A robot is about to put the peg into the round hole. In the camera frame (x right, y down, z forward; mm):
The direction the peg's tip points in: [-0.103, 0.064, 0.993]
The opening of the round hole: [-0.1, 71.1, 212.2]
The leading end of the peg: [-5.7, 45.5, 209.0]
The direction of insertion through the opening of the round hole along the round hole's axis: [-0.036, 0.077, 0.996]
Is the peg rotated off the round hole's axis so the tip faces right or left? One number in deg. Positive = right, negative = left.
-4

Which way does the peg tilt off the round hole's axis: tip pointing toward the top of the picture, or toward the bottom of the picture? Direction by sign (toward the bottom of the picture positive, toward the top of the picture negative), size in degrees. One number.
-1

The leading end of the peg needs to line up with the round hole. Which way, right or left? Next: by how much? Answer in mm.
5.7 mm right

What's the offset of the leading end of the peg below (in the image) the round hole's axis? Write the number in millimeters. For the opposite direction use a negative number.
-25.2
